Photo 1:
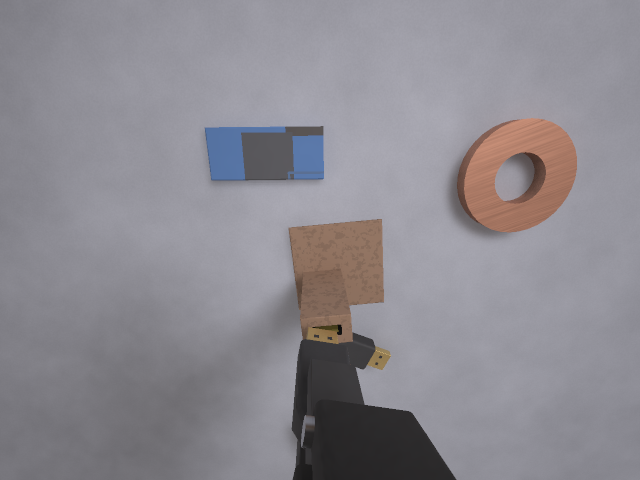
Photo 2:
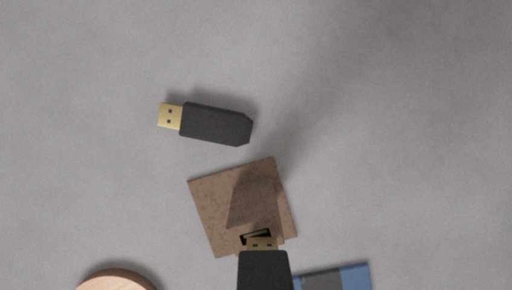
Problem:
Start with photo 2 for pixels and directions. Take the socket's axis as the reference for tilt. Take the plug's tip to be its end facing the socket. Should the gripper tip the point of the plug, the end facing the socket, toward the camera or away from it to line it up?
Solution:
Away from it
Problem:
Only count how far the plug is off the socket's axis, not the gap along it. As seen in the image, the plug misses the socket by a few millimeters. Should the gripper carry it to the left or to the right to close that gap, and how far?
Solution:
To the left, 2.4 mm
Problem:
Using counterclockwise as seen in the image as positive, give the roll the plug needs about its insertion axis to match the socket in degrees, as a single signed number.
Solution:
16
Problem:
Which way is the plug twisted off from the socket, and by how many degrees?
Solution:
Clockwise, 16°
